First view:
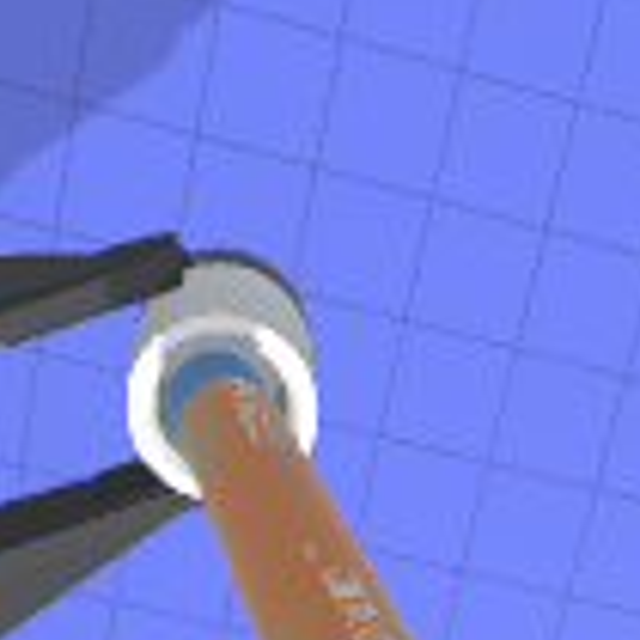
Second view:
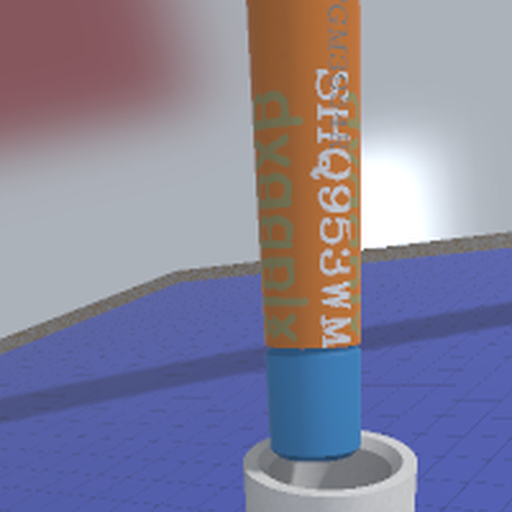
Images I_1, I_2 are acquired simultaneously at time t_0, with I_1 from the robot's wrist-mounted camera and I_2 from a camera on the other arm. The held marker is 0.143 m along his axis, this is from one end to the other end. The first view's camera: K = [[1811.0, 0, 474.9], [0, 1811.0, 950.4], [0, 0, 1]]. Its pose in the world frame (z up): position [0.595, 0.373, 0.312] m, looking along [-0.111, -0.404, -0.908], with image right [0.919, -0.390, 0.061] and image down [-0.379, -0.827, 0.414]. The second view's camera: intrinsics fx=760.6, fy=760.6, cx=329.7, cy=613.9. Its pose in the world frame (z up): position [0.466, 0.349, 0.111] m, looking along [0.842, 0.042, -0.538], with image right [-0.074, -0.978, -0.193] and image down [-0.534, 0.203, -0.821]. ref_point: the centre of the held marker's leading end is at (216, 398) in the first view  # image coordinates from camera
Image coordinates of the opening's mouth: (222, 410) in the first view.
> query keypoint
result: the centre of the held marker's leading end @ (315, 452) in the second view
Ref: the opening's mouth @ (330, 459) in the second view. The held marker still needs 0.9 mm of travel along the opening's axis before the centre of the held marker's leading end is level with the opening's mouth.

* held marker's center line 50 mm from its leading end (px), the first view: (276, 522)
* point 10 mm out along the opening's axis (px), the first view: (221, 438)
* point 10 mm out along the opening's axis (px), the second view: (330, 387)
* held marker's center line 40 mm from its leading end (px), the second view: (306, 107)
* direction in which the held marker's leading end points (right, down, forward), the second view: [0.02, 0.90, 0.43]
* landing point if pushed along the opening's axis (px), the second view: (315, 459)
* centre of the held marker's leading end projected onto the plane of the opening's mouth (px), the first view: (216, 396)
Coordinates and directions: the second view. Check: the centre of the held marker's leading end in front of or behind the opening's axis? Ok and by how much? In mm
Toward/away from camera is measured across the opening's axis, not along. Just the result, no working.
0.0 mm
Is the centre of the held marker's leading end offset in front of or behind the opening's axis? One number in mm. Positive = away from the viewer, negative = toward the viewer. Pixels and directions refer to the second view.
0.0
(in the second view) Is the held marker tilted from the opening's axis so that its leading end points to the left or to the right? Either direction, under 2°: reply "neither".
neither
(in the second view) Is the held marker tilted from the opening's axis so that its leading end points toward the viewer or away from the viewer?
toward
